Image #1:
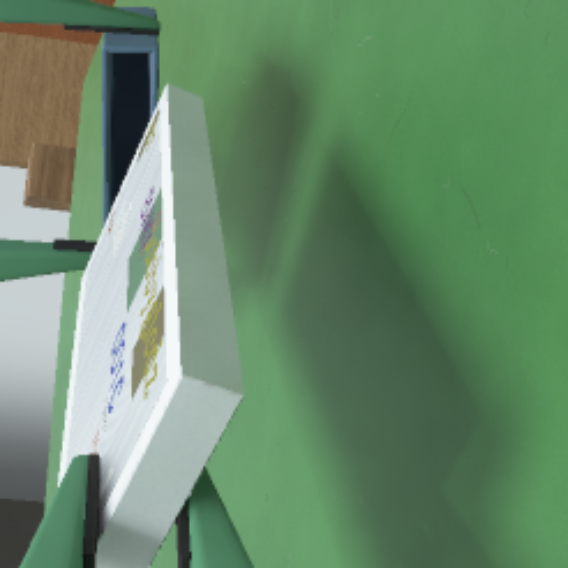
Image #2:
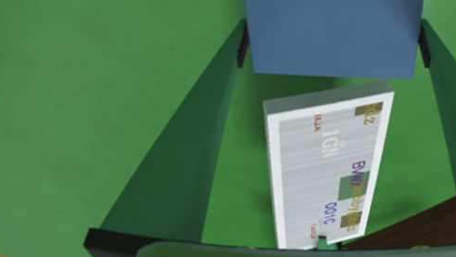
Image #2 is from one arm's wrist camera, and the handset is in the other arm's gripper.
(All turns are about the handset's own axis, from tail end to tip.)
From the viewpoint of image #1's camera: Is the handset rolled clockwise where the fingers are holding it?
Yes

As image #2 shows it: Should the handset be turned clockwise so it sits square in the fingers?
Yes
